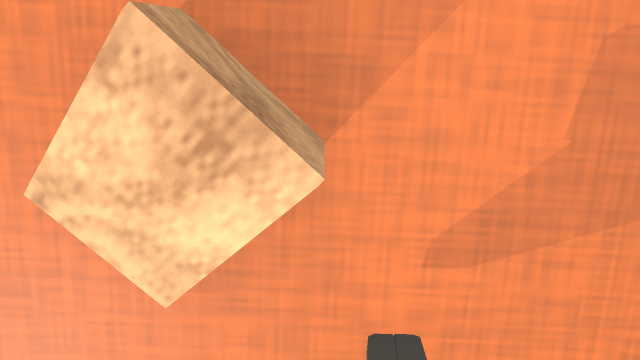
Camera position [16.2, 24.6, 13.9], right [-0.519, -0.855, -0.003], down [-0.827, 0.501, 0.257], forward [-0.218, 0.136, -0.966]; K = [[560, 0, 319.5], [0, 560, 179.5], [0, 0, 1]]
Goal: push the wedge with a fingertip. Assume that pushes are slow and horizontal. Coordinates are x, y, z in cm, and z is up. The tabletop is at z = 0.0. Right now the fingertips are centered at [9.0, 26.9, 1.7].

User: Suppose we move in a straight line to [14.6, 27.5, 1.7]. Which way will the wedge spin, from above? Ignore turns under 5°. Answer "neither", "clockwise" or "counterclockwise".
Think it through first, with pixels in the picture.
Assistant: The push goes from [392, 340] to [248, 162].
In the picture, it goes mostly up.
The center of mass is at [184, 152]. Projected to the push's height, it's at [180, 156].
The push's line passes right of the center of mass.
Pushing up, right of the center of mass, turns it counterclockwise.
Answer: counterclockwise
